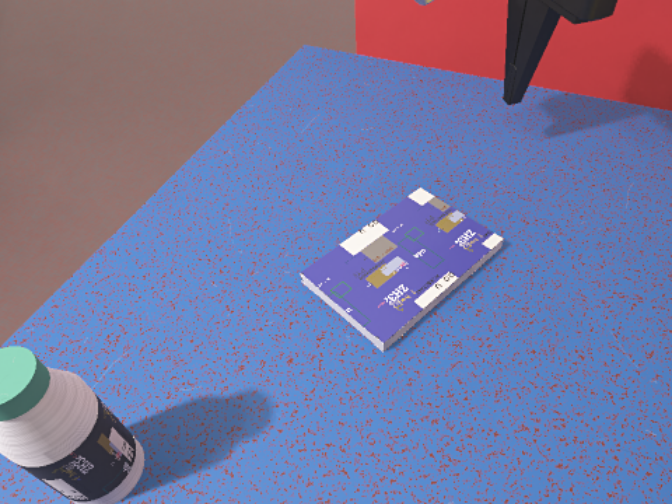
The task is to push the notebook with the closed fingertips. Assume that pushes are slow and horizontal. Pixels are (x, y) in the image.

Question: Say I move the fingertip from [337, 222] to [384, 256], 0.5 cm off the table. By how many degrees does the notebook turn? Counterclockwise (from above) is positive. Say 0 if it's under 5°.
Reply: 7
